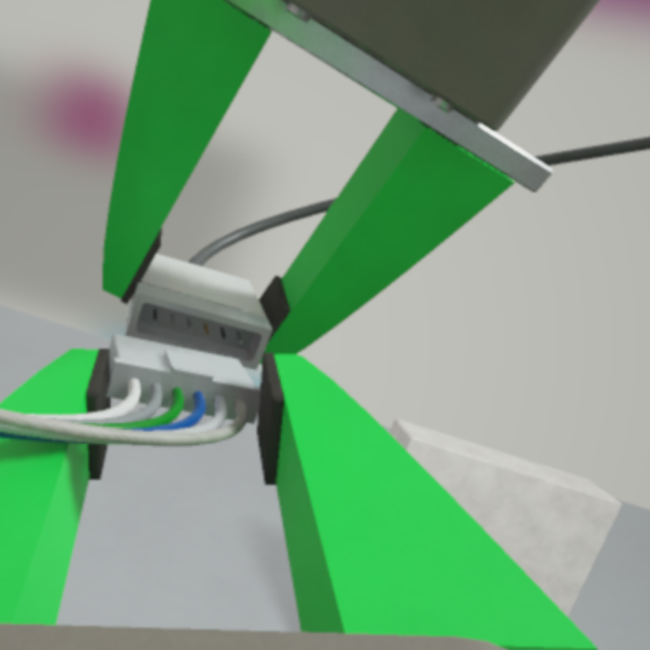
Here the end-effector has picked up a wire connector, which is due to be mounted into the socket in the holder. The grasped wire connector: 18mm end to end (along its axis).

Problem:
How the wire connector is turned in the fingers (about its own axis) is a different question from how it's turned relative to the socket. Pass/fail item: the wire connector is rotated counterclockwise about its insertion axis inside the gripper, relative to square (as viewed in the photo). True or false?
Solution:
False

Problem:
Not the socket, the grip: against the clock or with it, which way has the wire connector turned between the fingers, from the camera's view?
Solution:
with

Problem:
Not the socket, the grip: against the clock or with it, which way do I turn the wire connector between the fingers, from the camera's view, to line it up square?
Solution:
against

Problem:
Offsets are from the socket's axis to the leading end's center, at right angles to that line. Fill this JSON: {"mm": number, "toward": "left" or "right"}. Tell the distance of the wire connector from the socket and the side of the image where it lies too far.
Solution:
{"mm": 6.6, "toward": "left"}

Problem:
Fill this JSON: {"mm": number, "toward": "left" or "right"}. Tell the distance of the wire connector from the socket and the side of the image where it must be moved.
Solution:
{"mm": 6.6, "toward": "right"}

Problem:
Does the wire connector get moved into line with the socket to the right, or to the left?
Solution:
right

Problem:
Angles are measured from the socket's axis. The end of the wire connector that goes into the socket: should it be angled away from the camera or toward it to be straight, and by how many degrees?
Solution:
Toward the camera, 2.5°

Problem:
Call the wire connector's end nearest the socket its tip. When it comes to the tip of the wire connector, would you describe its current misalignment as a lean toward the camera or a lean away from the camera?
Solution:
Away

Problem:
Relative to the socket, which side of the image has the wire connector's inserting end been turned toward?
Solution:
Left

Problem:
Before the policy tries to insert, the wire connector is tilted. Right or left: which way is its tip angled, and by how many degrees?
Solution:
Left, 6.8 degrees

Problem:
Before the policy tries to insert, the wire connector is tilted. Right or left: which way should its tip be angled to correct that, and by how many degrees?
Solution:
Right, 6.8 degrees
